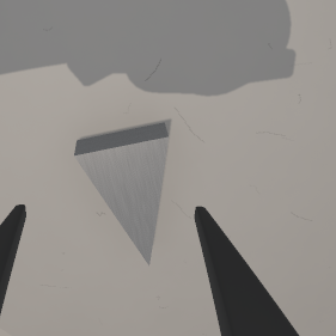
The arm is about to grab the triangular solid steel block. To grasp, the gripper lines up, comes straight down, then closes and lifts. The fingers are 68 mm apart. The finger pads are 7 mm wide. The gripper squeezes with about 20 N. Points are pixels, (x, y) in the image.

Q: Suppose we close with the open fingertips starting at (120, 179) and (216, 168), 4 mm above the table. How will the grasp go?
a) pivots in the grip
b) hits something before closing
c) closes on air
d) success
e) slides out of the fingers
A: b
